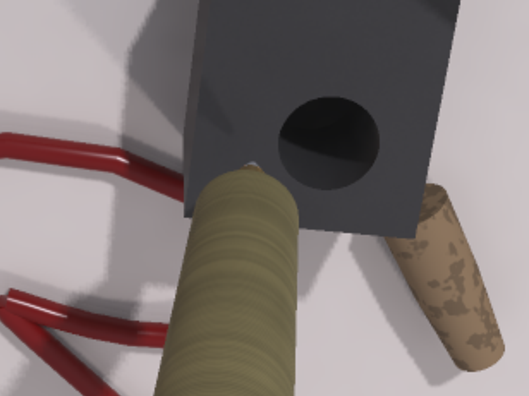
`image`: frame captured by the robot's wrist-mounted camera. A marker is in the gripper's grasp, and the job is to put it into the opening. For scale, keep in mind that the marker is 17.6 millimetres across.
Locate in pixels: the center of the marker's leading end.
(252, 166)
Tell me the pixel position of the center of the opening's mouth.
(328, 143)
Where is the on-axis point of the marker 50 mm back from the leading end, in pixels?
(235, 308)
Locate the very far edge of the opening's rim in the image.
(338, 188)
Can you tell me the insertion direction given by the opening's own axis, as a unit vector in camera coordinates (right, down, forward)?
[-0.01, -0.30, 0.95]
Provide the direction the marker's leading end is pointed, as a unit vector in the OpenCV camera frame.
[0.10, -0.29, 0.95]
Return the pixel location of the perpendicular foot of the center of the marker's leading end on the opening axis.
(331, 153)
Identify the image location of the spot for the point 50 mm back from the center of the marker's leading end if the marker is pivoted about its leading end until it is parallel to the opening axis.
(274, 314)
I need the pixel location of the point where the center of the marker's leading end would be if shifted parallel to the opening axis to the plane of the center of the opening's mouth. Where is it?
(250, 156)
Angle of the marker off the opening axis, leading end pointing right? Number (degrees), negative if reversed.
6
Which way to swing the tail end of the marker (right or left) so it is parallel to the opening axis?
Right
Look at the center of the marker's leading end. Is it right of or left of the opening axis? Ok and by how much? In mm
Left, 15 mm
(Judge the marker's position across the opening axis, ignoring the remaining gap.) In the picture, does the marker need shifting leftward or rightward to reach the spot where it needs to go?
It needs shifting rightward.
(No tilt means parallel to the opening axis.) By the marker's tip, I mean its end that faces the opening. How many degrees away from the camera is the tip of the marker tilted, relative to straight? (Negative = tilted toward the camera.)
2°
